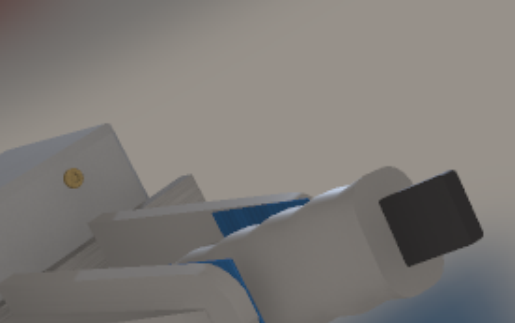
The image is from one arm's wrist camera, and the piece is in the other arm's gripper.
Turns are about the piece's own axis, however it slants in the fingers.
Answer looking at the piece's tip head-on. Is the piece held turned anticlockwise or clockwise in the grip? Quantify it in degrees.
12° clockwise
